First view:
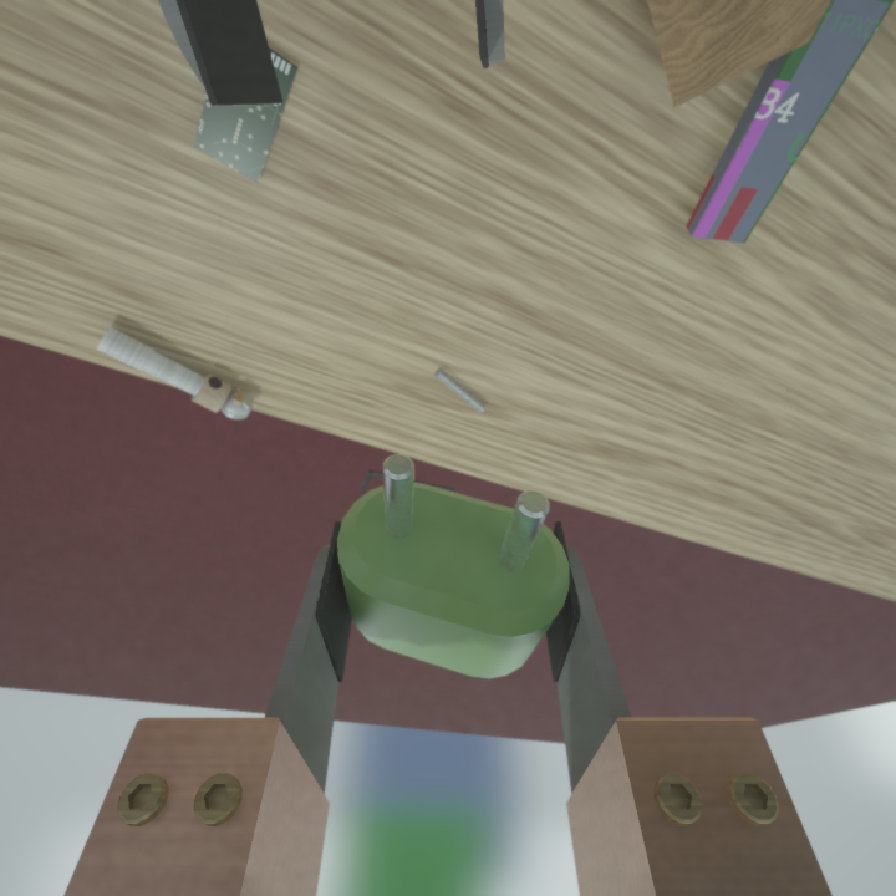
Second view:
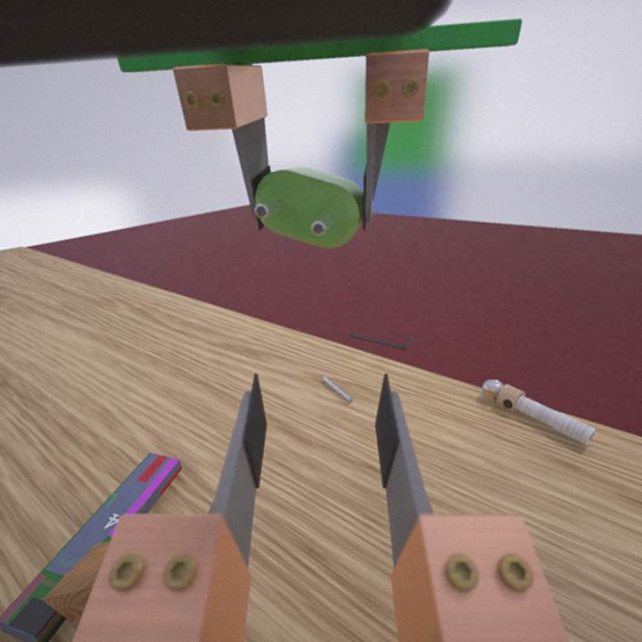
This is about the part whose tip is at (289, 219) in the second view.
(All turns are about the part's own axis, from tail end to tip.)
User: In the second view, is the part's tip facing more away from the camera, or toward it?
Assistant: toward
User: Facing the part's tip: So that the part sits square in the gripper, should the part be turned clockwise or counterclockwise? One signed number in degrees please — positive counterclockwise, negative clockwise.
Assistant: 16
